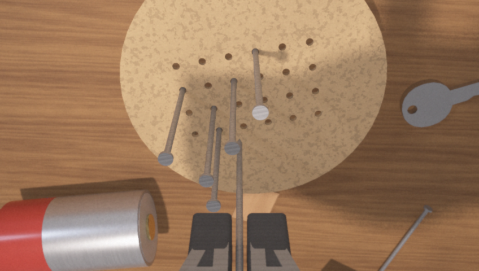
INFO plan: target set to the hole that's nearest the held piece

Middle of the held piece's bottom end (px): (239, 138)
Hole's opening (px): (243, 126)
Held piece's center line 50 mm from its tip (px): (239, 243)
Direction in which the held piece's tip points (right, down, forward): [0.00, -0.51, 0.86]
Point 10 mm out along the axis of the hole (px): (243, 140)
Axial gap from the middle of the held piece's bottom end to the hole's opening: 10.8 mm
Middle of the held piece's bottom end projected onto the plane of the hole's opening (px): (239, 123)

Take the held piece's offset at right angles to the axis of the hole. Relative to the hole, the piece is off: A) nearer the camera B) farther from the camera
A

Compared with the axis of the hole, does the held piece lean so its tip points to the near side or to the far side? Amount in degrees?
0°
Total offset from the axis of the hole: 1.9 mm
